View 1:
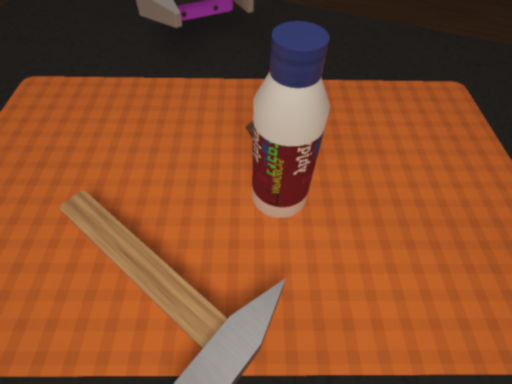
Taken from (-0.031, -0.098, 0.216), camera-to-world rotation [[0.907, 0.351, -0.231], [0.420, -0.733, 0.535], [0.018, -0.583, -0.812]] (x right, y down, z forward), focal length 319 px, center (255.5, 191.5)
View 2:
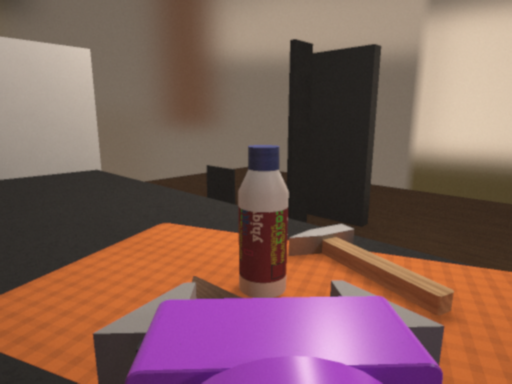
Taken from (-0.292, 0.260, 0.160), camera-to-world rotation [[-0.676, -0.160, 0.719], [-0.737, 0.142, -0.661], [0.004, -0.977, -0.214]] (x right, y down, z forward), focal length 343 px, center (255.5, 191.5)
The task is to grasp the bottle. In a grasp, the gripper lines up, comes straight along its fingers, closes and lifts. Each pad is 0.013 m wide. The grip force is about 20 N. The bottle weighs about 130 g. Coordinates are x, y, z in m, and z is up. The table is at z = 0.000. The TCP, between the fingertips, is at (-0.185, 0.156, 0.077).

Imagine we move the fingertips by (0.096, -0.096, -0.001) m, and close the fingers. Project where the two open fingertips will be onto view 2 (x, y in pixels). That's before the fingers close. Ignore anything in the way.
(229, 215) and (303, 215)

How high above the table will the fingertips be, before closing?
0.077 m

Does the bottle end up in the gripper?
No.

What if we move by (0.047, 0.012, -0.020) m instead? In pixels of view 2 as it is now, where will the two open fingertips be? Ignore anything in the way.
(133, 302) and (247, 300)

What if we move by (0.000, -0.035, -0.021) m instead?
(250, 308) and (364, 305)

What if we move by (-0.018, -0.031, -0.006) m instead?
(269, 297) and (396, 295)

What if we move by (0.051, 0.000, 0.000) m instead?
(147, 261) and (258, 260)

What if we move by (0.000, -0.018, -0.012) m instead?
(226, 304) and (349, 302)

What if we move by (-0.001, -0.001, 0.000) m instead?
(200, 294) and (334, 292)

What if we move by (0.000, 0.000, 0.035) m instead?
(193, 224) and (334, 223)
